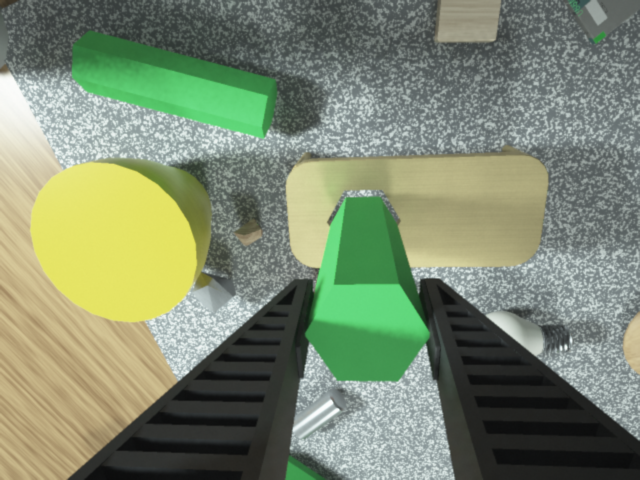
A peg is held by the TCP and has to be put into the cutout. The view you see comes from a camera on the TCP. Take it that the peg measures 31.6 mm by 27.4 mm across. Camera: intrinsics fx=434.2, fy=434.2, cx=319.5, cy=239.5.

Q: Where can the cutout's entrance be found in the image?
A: (363, 221)

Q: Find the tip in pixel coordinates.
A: (363, 225)

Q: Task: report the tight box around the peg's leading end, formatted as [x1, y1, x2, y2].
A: [332, 196, 395, 252]

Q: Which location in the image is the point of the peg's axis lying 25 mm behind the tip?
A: (364, 241)

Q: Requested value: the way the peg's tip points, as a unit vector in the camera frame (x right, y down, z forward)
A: [0.09, -0.31, 0.95]

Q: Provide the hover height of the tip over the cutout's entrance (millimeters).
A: 10.8

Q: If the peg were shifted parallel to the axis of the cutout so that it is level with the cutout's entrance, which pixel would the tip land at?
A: (363, 218)

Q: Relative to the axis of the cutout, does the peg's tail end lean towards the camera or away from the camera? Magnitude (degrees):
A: 3 degrees towards

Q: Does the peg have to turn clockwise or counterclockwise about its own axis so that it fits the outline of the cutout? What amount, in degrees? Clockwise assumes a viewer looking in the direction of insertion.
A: 0 degrees

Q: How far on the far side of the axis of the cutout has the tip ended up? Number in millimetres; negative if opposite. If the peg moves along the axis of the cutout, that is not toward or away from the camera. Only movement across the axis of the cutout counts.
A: -1.7

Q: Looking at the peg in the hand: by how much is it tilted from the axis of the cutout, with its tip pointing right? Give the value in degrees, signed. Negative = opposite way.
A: 0
